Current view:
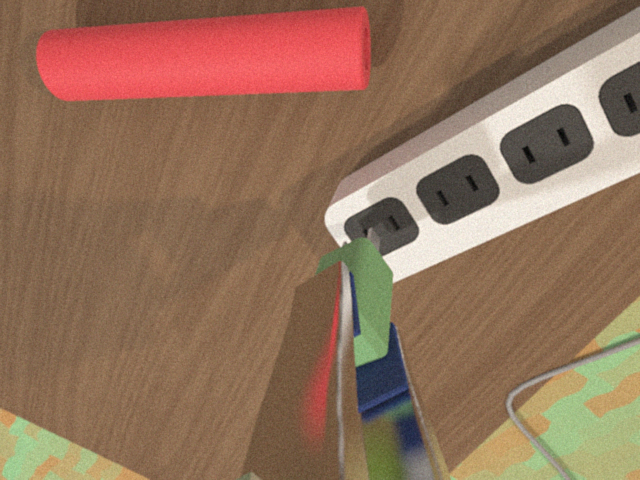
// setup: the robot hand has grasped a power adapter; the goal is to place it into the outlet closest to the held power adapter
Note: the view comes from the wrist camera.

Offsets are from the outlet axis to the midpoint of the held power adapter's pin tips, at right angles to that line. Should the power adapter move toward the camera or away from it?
toward

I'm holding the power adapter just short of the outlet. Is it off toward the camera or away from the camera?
It's off away from the camera.

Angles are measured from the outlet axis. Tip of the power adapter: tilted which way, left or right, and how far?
2° to the left

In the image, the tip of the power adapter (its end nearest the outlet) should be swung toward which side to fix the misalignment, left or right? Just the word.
right

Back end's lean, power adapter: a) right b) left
a

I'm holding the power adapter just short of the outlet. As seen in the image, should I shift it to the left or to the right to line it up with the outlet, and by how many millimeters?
To the right, 6.8 mm

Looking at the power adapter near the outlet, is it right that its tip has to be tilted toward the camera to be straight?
No

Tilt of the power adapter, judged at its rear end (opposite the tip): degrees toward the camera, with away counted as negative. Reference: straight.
-3°

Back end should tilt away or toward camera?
toward
